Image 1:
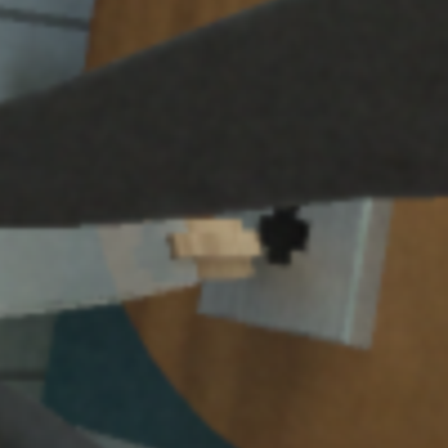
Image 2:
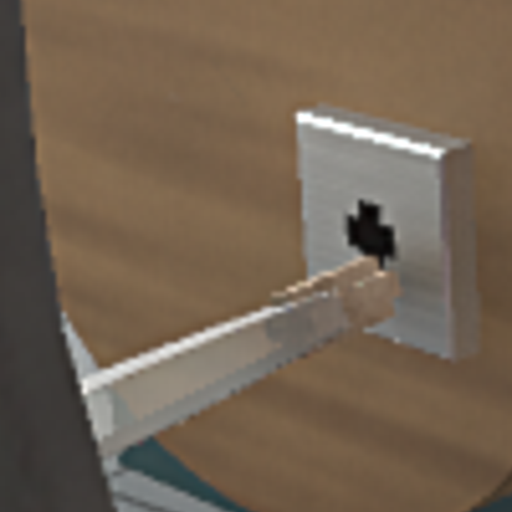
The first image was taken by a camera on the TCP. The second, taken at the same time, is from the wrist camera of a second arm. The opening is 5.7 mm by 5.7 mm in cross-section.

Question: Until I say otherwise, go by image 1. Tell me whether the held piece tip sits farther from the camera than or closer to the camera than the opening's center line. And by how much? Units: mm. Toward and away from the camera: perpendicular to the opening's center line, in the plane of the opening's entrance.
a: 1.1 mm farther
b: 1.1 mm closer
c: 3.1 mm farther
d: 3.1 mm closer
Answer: c
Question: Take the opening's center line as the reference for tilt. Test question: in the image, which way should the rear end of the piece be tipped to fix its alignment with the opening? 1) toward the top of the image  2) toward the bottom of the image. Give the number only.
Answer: 1
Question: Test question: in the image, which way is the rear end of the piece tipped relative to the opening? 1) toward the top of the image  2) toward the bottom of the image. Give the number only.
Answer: 2
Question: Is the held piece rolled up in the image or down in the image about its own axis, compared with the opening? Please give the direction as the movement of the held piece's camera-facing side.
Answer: up
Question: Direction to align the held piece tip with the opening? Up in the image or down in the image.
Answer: up
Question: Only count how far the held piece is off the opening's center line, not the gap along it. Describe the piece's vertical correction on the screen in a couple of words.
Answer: Move it up
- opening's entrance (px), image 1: (282,233)
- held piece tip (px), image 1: (238,249)
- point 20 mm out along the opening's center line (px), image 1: (125,196)
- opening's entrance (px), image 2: (370,237)
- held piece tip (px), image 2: (377,286)
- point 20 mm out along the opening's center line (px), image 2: (171,305)
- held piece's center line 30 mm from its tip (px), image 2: (111,408)
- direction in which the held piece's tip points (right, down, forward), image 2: [0.61, -0.33, 0.72]
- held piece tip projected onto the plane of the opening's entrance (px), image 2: (391,281)
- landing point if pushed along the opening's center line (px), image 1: (250,252)
